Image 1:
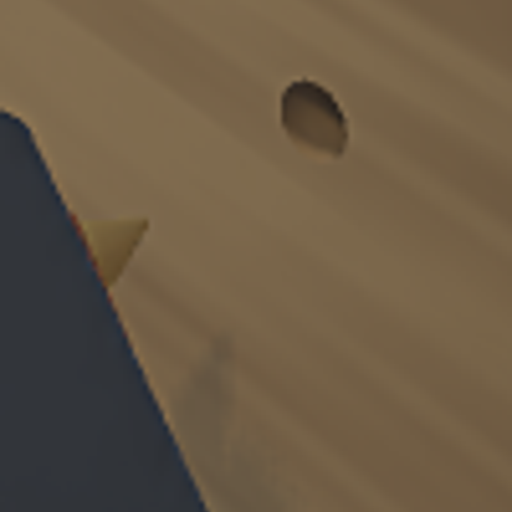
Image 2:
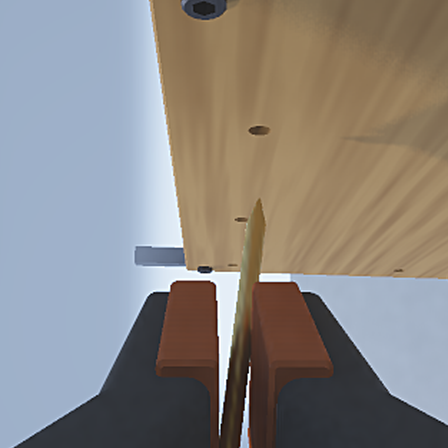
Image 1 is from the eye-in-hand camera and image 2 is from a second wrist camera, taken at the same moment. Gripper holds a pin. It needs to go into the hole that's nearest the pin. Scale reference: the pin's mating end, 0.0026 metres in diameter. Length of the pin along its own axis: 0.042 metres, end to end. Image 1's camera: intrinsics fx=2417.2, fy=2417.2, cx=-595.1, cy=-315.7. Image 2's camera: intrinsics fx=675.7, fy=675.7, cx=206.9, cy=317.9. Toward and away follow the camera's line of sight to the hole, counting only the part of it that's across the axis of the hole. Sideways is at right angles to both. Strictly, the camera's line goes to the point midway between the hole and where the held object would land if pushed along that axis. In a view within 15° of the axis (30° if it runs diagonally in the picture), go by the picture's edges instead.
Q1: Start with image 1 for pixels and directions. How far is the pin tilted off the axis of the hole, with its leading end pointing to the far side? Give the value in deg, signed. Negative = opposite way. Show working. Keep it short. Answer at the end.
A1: If it were straight, the pin would be seen about 51° from end-on
It's seen about 37° from end-on
Its back end leans 51 - 37 = 14° to the near side, so its leading end points to the far side
So: 14
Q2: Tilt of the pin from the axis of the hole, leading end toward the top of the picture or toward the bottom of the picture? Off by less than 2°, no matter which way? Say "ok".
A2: Up
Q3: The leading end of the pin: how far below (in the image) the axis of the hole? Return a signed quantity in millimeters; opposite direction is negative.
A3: 1.4
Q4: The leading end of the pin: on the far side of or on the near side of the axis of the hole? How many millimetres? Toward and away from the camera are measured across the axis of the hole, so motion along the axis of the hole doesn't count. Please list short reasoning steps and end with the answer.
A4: Image 1: leading end at (144, 222), hole at (313, 121)
Image 2: leading end at (259, 199), hole at (259, 130)
Let g be the gap along the axis, d the offset away from image 1's camera, and s the offset downward in image 1
s ≈ 1.4 mm
In image 1 it looks 6.9 mm out along the axis: 0.73 g + 0.68 d - 0.01 s = 6.9
In image 2 it looks 0.1 mm across the axis (right is positive): 0.68 d + 0.73 s = 0.1
Solving: g = 10.7 mm, d = -1.4 mm
So: Near side, 1.4 mm
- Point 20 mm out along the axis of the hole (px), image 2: (256, 268)
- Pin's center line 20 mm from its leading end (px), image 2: (242, 333)
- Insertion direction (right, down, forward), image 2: [0.03, -0.99, 0.13]
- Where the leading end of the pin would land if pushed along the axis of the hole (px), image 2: (261, 125)
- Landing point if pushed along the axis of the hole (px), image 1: (351, 148)
